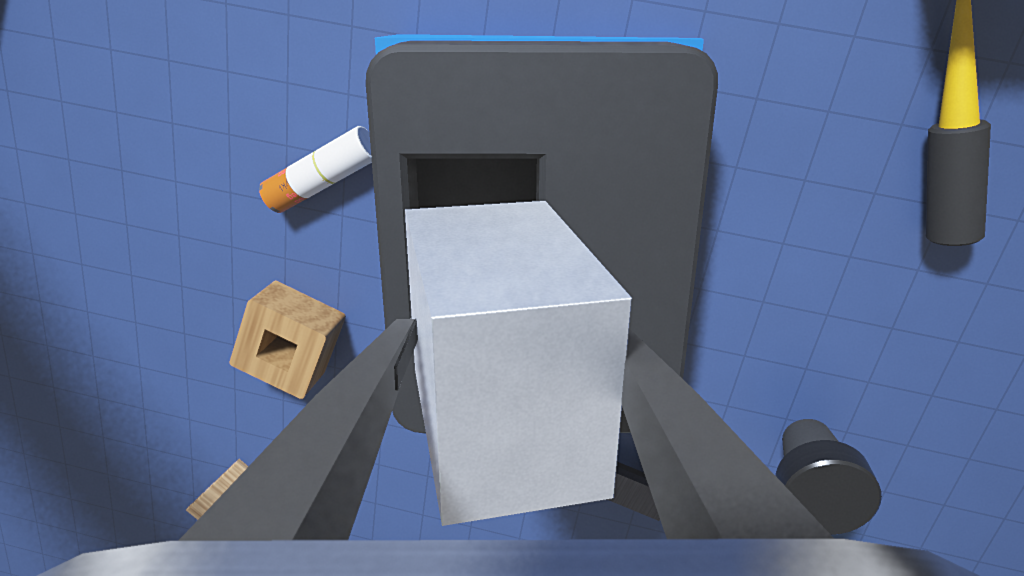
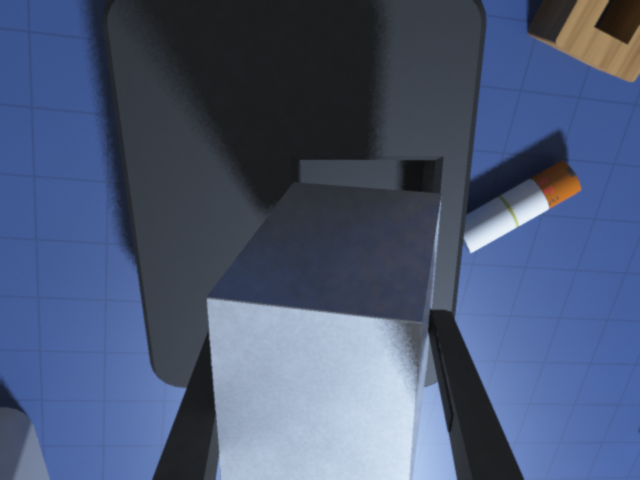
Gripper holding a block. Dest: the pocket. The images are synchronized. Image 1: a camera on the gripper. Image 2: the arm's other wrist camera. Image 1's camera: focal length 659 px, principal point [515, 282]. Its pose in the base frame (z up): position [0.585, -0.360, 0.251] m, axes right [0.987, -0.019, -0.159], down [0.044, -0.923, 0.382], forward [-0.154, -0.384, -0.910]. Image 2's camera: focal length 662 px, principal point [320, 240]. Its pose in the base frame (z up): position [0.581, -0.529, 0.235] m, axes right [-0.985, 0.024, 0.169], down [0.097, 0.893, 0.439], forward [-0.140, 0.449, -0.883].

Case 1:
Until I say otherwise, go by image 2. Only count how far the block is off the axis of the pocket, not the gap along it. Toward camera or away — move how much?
5 mm away from the camera.
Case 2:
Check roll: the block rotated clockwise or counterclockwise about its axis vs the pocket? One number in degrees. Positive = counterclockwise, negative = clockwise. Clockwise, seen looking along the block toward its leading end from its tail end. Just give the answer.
0
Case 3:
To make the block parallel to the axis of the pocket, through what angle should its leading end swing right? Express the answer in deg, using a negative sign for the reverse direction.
-12
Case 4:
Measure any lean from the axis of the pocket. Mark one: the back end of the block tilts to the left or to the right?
left
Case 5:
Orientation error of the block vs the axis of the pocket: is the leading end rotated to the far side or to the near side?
Far side
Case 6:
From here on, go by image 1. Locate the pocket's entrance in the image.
[474, 240]
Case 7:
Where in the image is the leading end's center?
[477, 288]
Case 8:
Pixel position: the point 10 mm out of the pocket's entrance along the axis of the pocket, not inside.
[473, 251]
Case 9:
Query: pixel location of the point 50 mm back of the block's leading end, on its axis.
[516, 379]
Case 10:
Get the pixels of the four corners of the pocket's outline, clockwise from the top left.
[405, 159], [539, 160], [536, 314], [415, 314]
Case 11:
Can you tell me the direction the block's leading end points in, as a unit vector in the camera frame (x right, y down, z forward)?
[-0.22, -0.41, 0.89]
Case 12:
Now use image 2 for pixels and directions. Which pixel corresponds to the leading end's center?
[363, 273]
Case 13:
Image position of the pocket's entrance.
[364, 241]
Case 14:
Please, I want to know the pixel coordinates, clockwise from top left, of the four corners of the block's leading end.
[294, 181], [441, 193], [427, 358], [296, 341]
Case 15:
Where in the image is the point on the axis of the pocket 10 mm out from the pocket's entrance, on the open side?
[366, 255]
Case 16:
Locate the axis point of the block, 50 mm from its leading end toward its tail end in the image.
[326, 378]
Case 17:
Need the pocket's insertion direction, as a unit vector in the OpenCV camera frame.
[0.00, -0.45, 0.90]
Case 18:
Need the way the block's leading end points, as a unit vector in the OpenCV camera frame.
[0.22, -0.41, 0.89]
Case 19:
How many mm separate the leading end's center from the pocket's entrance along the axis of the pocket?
29 mm
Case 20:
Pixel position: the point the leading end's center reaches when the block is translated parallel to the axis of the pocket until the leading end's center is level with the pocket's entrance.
[357, 228]
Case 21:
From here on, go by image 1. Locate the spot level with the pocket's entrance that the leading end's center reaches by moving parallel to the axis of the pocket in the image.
[481, 253]
